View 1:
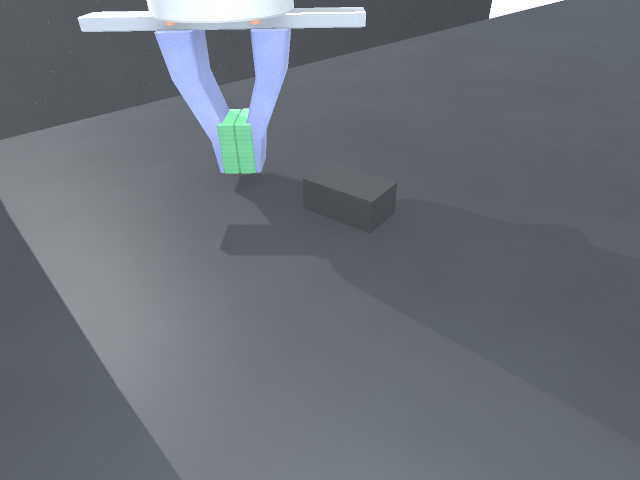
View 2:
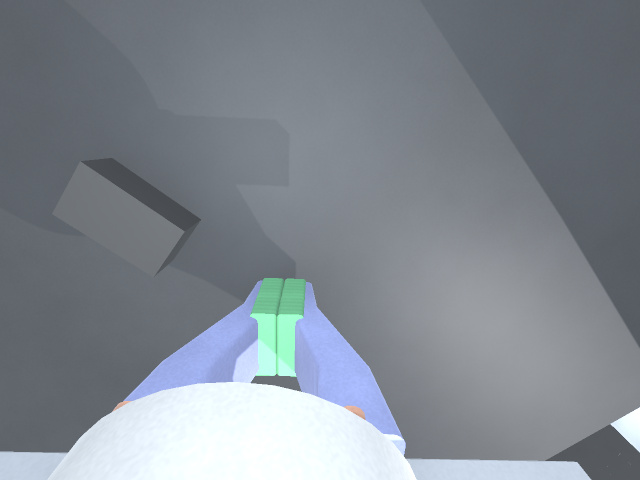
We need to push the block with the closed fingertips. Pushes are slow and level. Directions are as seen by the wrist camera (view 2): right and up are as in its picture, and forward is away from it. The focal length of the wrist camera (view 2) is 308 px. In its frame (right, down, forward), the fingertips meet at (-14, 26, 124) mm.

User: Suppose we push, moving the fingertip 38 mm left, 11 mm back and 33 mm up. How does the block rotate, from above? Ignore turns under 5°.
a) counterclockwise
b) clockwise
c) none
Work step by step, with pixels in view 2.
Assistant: The push goes from (284, 304) to (176, 221).
In view 2, it goes mostly left.
The center of mass is at (132, 217).
The push's line passes above the center of mass.
Pushing left, above the center of mass, turns it counterclockwise.
Answer: a
